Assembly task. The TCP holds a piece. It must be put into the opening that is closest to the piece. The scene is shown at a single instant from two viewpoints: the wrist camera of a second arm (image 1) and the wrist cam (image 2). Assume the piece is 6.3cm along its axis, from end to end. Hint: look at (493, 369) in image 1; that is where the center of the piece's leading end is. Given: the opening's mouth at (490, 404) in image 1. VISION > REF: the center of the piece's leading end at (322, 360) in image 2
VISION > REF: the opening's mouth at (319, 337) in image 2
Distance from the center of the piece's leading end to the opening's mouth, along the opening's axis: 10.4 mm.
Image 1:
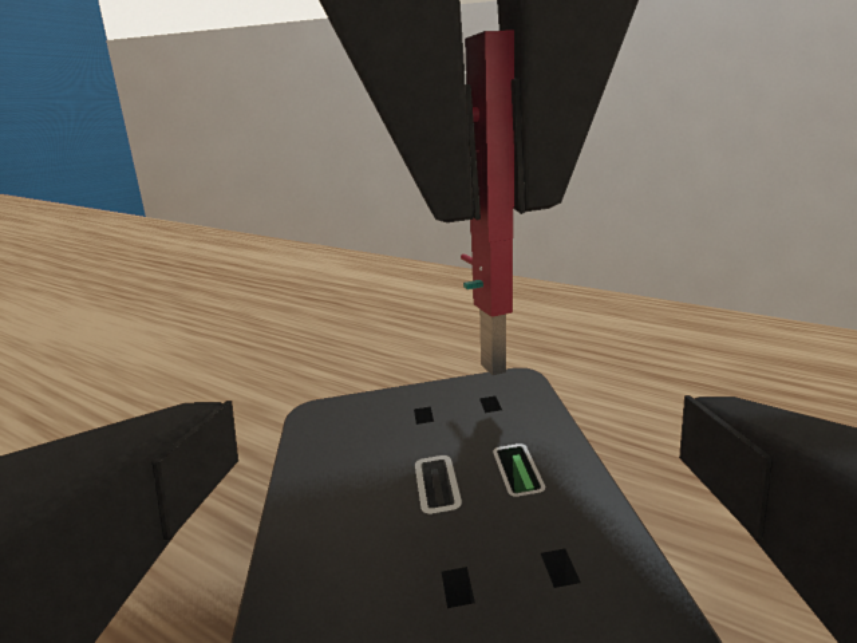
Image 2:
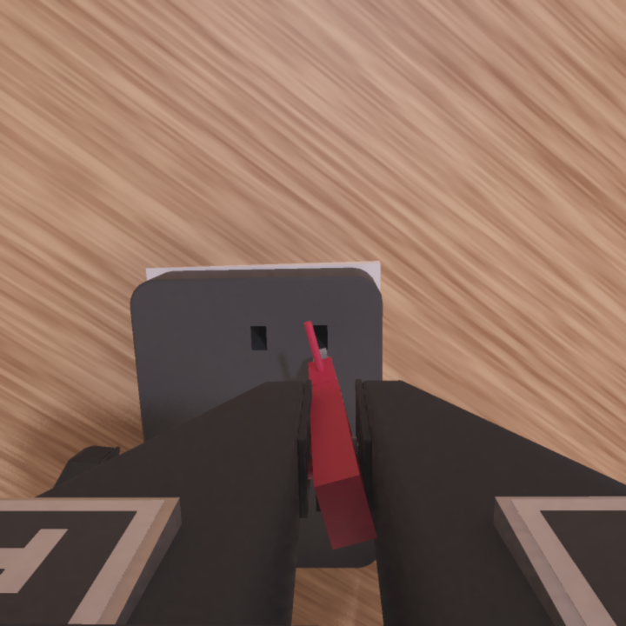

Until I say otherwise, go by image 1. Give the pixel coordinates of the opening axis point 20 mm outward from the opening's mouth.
(484, 323)

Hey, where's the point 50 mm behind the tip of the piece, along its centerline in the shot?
(489, 116)

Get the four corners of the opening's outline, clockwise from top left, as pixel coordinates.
(479, 398), (495, 395), (502, 410), (484, 413)

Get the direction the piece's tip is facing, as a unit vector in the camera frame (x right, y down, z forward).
[0.06, 0.93, 0.38]

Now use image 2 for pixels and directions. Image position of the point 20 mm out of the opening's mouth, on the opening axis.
(317, 361)

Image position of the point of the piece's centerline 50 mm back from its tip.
(337, 459)

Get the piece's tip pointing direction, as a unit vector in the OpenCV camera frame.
[-0.03, -0.18, 0.98]

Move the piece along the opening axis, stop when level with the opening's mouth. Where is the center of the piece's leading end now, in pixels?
(322, 347)

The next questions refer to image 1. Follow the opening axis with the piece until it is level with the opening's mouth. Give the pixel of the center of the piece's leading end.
(496, 410)

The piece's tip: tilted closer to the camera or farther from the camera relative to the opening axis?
Closer

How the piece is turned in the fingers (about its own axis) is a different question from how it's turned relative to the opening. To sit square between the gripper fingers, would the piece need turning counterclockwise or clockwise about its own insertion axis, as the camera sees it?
Clockwise

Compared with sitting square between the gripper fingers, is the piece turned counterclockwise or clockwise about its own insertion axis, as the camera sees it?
Counterclockwise

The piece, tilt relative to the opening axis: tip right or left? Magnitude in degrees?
Left, 3 deg

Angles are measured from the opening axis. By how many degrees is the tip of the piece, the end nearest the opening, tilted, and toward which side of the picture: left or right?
3° to the left

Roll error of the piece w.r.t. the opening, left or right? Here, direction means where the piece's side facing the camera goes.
Right

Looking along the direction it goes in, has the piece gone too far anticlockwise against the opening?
Yes

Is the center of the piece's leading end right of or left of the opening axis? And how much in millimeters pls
Right, 1.2 mm

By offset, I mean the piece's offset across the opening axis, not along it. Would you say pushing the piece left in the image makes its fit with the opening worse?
No

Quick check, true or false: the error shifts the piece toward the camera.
True

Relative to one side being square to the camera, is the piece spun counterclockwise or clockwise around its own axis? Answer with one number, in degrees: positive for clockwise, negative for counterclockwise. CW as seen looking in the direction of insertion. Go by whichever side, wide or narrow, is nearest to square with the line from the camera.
-27
